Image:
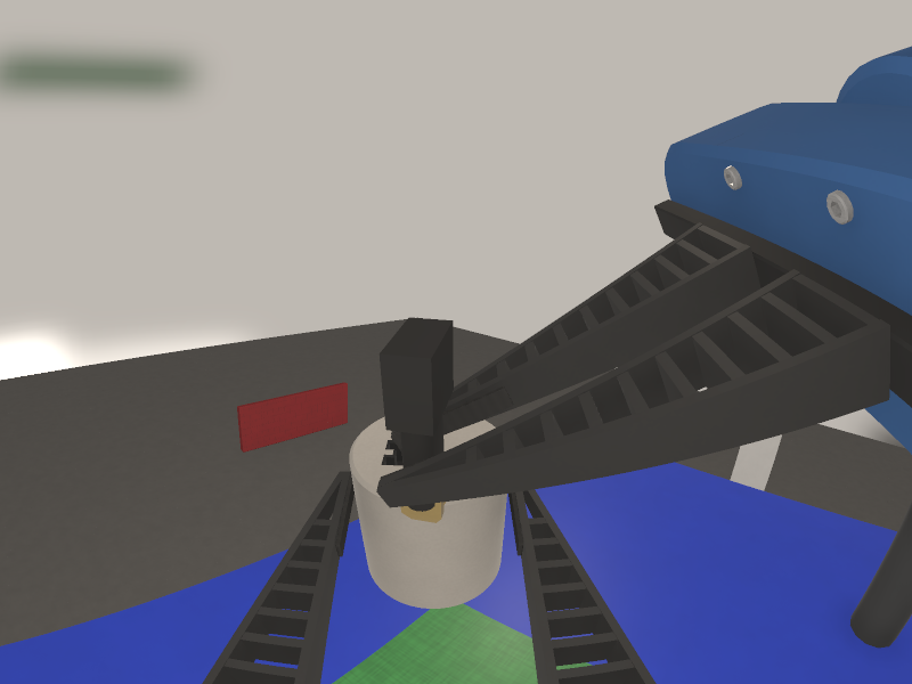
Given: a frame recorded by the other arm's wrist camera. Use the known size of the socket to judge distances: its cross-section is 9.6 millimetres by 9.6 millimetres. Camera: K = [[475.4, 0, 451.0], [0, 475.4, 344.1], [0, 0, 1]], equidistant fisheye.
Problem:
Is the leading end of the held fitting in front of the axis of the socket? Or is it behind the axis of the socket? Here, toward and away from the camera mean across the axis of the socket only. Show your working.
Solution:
Tip at [427, 512], socket at [404, 452]
Gap along the axis ≈ 1.0 mm
Pushed straight in, it lands at [427, 515]
Its miss has a component of 64.0 px toward the viewer
Scale that way ≈ 2.75 px/mm
Offset = 64.0 / 2.75 = 23.3 mm
=> in front
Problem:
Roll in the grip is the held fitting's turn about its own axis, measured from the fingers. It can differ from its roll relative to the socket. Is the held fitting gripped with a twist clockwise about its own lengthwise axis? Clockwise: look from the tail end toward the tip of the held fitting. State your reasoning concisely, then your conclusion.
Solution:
Across its tip, its midline runs from [415, 510] to [439, 514]
Square in the fingers, that would run from [414, 512] to [439, 513]
So it's rolled about 10° clockwise
=> yes
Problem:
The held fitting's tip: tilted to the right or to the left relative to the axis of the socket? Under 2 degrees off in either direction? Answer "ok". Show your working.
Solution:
Tip at [427, 512]
30 mm back along its center line: [421, 394]
If it were straight, that would be at [421, 394]
The difference has a component of 0.0 px to the right
At about 5.53 px/mm, that's 0.0 / 5.53 = 0.0 mm
Its tail end leans asin(0.0 / 30) = 0° that way
=> ok
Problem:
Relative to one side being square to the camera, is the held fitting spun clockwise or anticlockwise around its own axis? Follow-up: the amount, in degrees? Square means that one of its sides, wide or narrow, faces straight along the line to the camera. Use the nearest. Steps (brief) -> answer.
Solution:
Across its tip, its midline runs from [415, 510] to [439, 514]
Square to the camera, that would run from [414, 513] to [439, 511]
So it's rolled about 17° clockwise
=> clockwise, 17 degrees
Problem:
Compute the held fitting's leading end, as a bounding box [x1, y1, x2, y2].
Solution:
[411, 502, 442, 523]
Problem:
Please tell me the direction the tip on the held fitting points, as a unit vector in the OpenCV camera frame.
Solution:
[0.01, 0.91, 0.42]
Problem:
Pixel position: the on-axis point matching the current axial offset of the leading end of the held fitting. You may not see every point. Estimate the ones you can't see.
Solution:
[404, 449]
